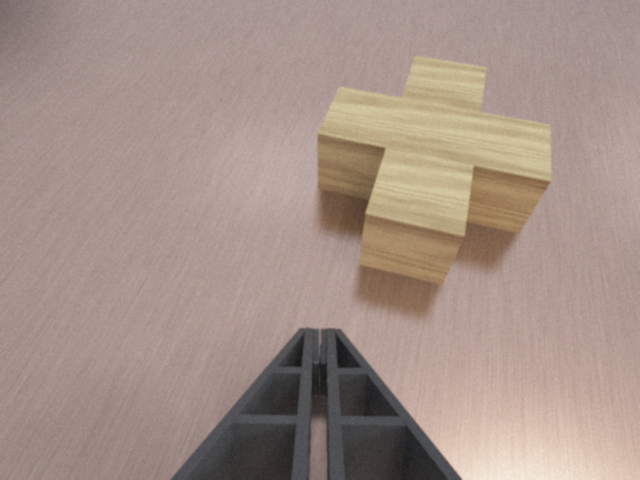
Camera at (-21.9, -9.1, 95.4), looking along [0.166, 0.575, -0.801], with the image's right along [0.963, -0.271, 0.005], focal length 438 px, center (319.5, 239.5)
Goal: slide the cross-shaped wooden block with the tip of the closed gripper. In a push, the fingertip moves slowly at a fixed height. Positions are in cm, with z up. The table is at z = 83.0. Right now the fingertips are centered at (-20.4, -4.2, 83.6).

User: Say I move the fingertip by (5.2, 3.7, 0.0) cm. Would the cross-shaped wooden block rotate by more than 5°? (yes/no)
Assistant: yes

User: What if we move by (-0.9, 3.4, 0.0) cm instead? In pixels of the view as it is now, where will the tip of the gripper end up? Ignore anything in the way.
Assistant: (263, 255)

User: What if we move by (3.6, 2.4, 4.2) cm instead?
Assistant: (432, 153)
